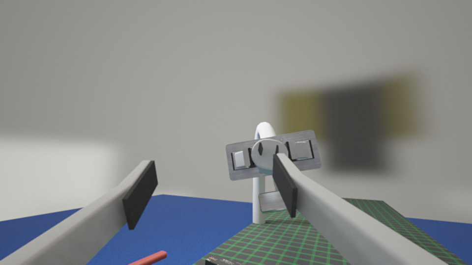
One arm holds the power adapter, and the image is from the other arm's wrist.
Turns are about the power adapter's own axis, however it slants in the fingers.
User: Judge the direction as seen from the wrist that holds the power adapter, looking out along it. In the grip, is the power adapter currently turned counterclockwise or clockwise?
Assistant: Counterclockwise
